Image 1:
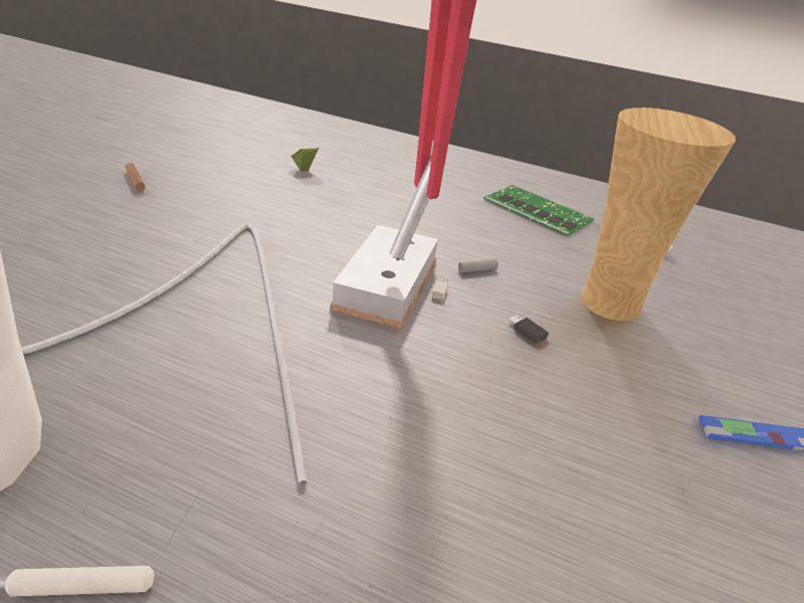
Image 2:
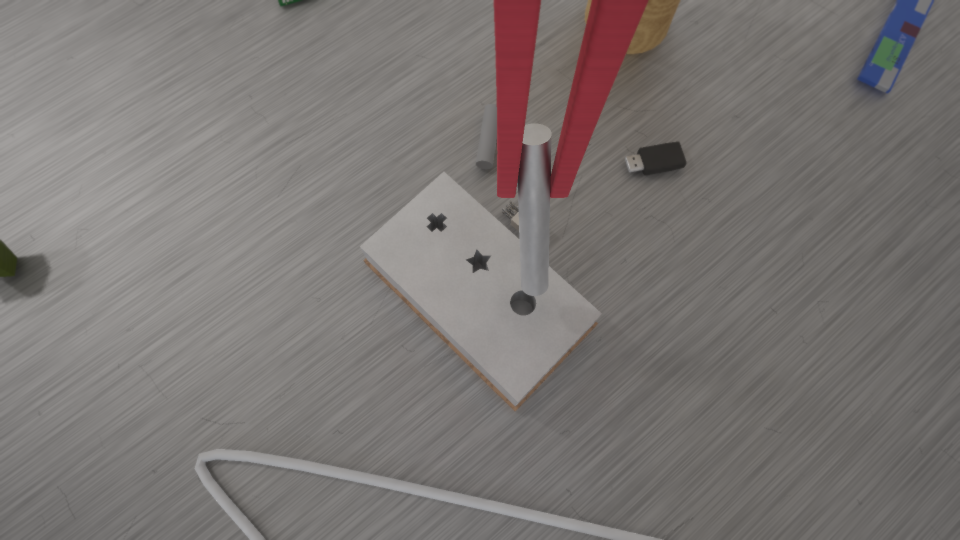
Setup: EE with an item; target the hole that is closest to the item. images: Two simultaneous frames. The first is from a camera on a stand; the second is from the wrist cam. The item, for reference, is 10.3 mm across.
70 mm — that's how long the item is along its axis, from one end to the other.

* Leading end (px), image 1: (396, 255)
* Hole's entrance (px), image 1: (388, 274)
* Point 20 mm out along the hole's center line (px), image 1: (391, 249)
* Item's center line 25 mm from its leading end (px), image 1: (411, 221)
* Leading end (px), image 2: (534, 285)
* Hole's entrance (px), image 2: (523, 302)
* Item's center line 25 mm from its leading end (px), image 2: (534, 239)
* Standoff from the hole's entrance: 16.2 mm
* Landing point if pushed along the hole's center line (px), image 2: (531, 296)
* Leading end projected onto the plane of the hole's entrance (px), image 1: (393, 276)
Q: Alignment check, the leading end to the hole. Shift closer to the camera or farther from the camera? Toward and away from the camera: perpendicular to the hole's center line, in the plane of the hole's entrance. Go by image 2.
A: Closer
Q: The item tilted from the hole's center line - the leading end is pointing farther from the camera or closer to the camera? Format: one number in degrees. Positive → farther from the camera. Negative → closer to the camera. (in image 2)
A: -20.1
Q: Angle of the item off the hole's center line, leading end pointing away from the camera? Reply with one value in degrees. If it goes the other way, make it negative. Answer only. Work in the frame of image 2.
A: -20.1
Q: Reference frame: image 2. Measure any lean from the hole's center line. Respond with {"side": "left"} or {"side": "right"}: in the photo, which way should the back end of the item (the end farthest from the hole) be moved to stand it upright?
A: {"side": "right"}
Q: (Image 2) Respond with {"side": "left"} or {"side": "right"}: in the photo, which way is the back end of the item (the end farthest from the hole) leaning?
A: {"side": "left"}
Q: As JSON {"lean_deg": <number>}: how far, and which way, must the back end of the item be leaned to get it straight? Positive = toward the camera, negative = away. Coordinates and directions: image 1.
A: {"lean_deg": 15.3}
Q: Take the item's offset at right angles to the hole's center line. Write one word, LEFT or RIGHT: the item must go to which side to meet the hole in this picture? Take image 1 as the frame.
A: LEFT
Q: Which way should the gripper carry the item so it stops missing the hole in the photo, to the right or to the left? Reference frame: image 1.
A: It should carry it to the left.
